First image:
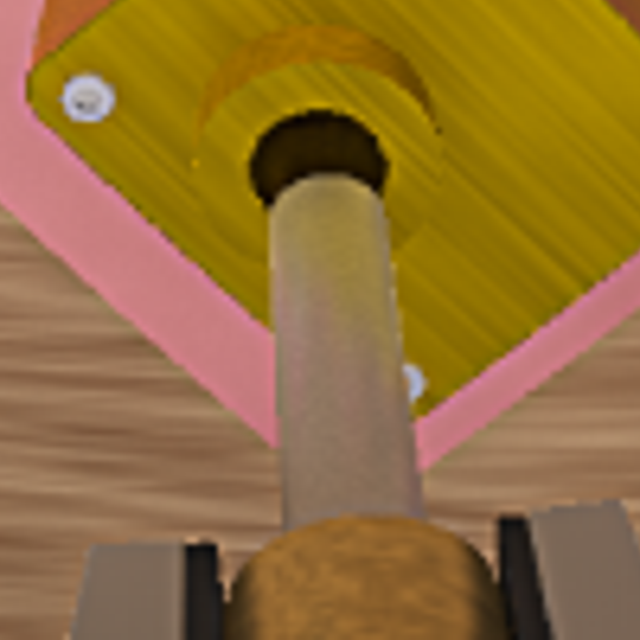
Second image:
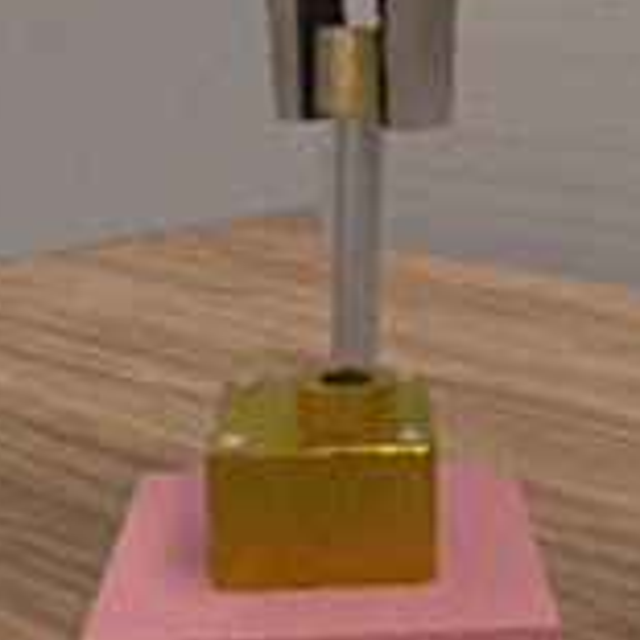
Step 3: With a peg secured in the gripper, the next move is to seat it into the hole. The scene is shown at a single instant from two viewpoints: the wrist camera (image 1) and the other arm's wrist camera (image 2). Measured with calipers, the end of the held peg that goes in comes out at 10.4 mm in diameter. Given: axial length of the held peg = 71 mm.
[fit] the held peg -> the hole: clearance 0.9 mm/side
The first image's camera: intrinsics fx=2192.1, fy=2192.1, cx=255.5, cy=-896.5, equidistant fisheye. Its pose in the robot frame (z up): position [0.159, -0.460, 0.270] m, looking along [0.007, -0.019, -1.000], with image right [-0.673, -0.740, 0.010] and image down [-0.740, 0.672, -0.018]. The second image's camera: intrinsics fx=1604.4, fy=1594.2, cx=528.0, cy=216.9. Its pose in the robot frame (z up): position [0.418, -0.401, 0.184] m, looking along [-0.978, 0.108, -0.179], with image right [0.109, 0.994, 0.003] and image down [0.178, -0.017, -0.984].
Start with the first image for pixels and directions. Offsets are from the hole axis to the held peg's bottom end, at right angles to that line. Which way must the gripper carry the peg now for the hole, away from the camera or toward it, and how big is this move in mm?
Toward the camera, 3.7 mm.

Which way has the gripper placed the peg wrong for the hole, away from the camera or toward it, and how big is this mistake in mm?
Away from the camera, 3.7 mm.

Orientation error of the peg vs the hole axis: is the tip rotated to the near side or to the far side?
near side

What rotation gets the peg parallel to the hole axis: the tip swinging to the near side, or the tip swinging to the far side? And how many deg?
4° to the far side

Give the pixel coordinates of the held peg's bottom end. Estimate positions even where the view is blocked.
(327, 223)

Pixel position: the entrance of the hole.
(318, 171)

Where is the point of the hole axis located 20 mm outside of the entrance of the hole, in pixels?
(326, 278)

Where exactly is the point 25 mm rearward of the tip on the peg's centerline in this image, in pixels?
(341, 383)

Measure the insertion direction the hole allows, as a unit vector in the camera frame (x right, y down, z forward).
[-0.01, 0.02, 1.00]

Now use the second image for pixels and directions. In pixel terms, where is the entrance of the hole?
(346, 378)

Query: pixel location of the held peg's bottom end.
(355, 358)

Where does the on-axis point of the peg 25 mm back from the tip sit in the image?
(357, 243)

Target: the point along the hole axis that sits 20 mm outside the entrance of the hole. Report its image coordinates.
(344, 287)

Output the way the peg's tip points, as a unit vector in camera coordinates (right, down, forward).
[-0.03, 0.99, 0.12]

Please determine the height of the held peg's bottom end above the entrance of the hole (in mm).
3.4

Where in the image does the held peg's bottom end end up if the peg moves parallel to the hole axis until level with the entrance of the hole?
(355, 373)

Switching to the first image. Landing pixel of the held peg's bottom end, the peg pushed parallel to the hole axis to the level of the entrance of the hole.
(325, 206)

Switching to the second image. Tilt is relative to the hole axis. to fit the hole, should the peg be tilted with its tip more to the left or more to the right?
right

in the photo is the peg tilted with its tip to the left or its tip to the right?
left
